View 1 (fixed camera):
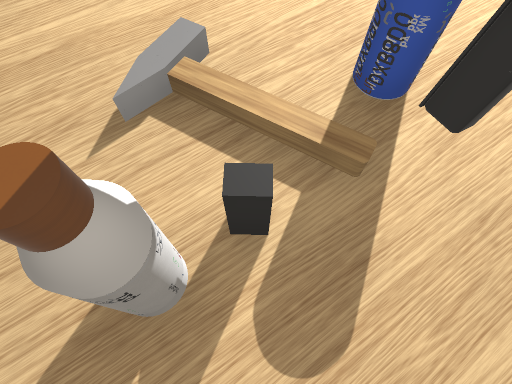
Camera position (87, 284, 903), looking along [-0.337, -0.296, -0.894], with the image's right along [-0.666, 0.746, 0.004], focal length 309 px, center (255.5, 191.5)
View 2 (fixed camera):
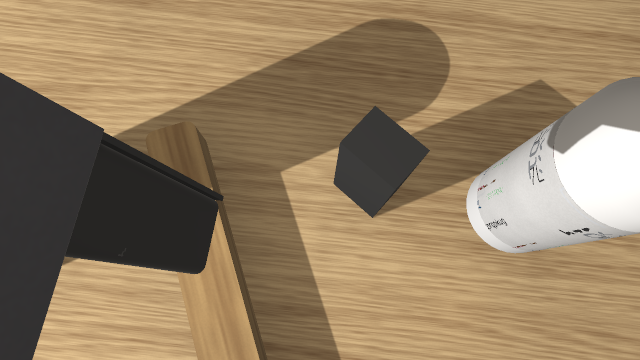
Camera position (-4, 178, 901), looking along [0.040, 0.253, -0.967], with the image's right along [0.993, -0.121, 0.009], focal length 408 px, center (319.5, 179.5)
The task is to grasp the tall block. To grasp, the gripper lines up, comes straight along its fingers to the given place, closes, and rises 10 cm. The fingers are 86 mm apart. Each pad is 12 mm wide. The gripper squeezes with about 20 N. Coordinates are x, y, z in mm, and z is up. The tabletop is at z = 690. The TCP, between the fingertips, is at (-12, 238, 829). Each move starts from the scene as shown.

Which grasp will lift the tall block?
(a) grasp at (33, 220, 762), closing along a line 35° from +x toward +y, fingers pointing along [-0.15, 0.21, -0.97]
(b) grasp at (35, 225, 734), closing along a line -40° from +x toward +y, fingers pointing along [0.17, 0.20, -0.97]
(b)
